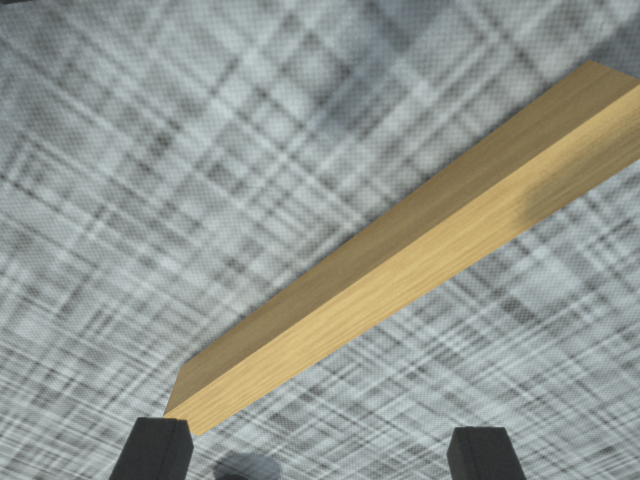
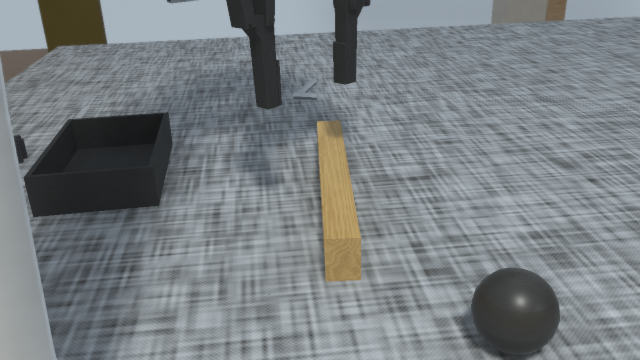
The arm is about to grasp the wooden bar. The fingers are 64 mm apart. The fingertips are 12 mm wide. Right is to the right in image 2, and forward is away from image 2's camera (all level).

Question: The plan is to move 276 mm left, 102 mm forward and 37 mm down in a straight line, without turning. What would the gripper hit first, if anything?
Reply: Nothing
